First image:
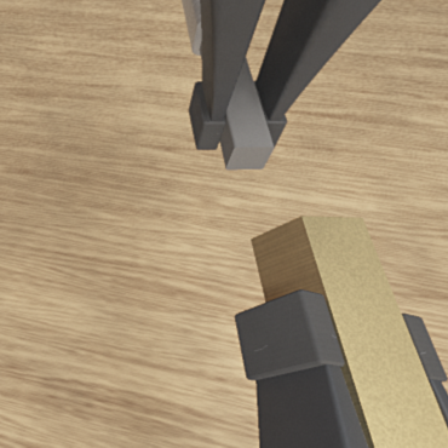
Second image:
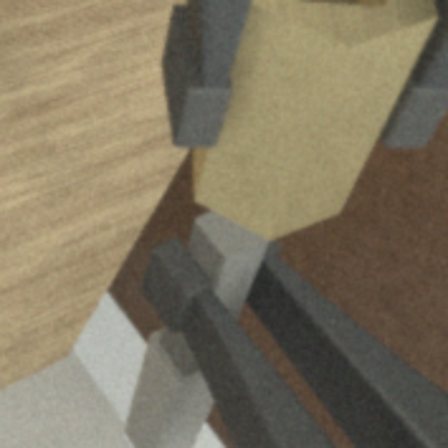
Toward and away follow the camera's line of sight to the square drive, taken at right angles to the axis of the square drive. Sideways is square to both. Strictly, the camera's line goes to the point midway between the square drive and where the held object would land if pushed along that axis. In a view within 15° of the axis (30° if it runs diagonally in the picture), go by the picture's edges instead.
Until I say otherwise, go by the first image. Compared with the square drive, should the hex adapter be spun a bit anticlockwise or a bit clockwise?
anticlockwise
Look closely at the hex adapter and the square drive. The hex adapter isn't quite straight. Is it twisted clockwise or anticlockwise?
clockwise
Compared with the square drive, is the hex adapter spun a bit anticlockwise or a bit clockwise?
clockwise
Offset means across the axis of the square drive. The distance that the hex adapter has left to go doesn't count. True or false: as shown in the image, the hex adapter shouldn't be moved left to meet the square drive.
False
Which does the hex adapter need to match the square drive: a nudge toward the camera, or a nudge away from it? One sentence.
It needs a nudge away from the camera.
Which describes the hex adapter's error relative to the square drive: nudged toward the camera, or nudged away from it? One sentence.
It's nudged toward the camera.
